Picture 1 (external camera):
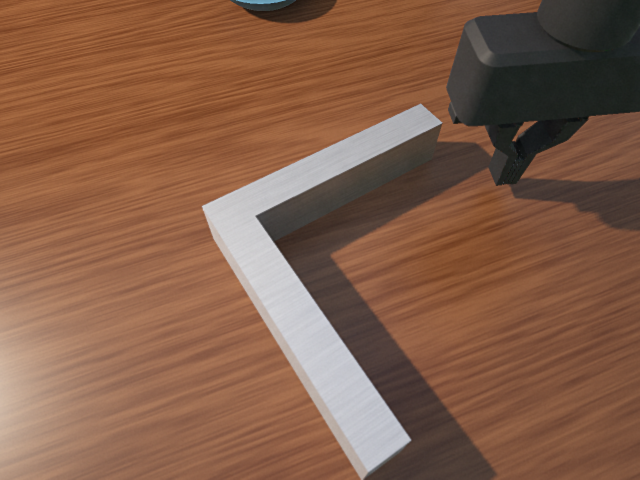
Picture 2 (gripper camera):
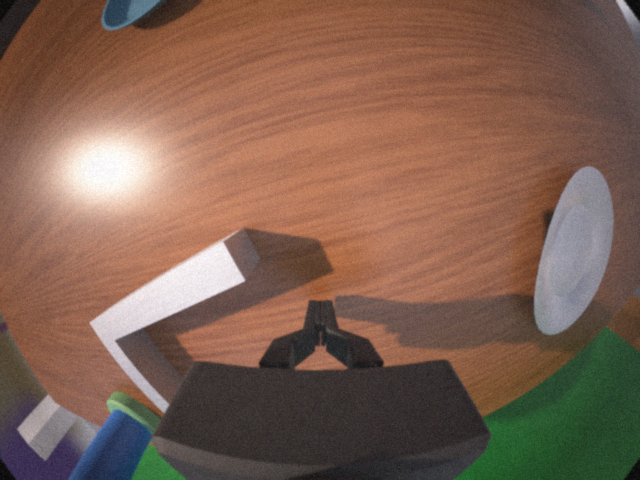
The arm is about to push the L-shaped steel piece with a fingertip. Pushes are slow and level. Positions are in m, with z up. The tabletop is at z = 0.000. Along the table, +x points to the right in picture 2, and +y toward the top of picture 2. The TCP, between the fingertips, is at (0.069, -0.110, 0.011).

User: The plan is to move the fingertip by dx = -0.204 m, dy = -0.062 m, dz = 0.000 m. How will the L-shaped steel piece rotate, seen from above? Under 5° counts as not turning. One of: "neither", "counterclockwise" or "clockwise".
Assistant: neither

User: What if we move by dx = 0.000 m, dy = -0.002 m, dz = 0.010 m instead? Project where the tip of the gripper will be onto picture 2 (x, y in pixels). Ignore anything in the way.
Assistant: (320, 324)

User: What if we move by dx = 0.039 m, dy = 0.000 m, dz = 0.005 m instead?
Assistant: (387, 313)
